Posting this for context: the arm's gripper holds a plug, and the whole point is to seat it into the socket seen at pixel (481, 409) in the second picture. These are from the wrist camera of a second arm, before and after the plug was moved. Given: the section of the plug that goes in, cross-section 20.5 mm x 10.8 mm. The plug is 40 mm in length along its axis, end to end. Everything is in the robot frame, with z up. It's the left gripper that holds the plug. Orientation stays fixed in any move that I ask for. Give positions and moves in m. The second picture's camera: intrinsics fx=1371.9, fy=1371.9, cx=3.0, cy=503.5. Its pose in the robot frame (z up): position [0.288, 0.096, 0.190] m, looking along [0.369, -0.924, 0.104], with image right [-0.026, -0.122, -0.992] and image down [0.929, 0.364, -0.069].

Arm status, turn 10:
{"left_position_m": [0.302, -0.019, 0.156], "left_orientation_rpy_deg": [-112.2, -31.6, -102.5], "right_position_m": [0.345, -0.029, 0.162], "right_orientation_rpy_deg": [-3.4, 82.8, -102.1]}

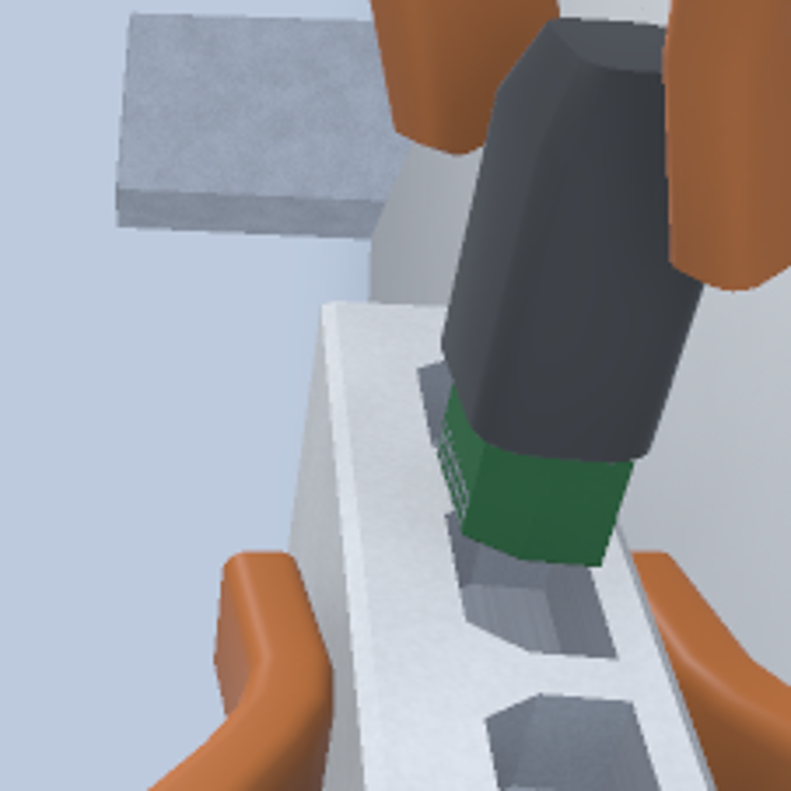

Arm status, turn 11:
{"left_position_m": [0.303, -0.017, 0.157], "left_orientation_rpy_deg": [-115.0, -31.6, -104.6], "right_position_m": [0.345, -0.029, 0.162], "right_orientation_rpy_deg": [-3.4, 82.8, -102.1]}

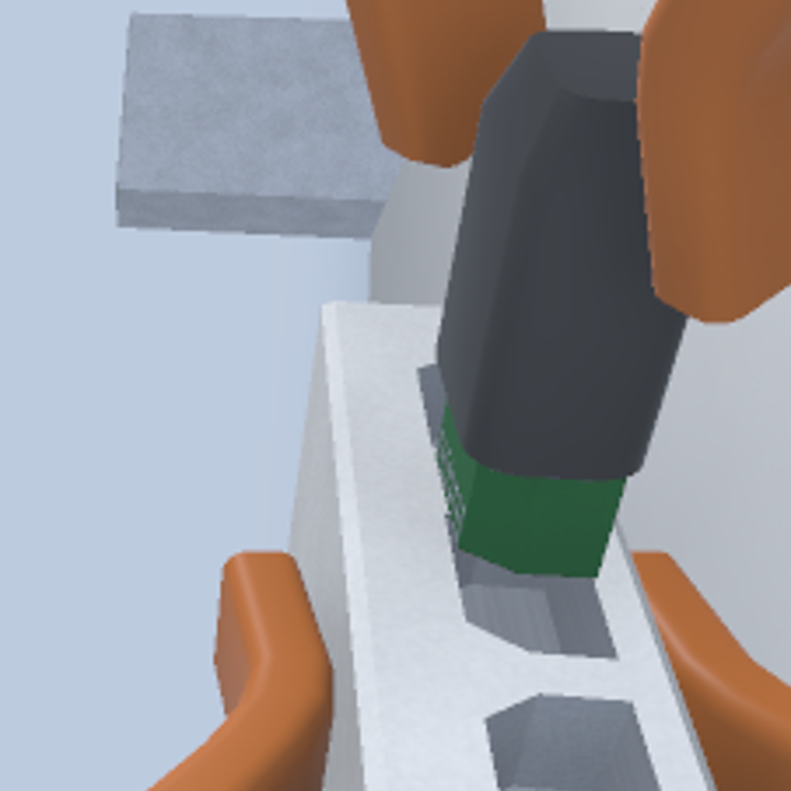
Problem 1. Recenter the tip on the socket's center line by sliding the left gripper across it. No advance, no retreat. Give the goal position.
[0.299, -0.033, 0.157]
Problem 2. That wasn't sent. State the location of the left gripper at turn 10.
[0.302, -0.019, 0.156]
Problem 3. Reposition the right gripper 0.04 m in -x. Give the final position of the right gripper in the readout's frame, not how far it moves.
[0.305, -0.029, 0.162]
